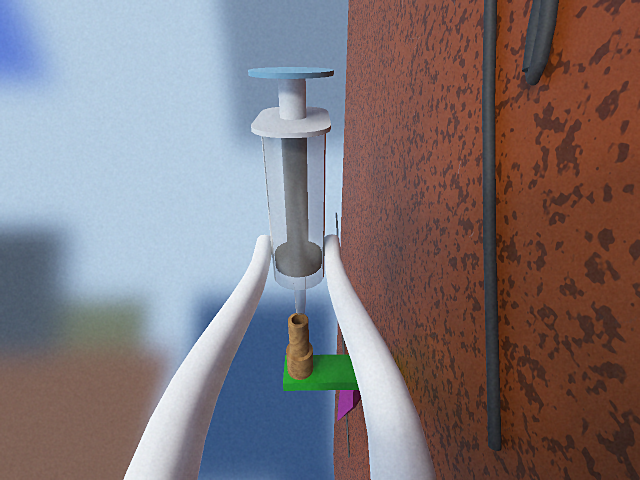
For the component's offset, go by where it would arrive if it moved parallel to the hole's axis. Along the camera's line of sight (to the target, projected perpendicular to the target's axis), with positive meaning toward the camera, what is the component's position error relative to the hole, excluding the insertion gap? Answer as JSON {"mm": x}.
{"mm": -5.2}

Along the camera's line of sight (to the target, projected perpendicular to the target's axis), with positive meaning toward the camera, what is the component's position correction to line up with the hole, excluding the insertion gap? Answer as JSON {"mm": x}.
{"mm": 5.2}

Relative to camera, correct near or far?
Near

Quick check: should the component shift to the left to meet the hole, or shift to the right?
It should shift to the left.

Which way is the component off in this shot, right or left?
It's off to the right.
